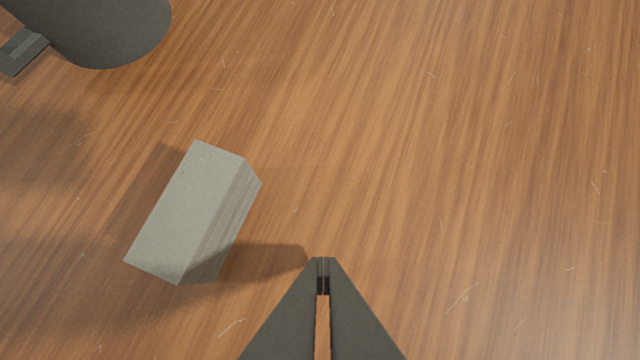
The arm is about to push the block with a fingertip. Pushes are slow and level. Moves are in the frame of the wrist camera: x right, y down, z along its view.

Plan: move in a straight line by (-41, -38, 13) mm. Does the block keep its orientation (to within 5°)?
No
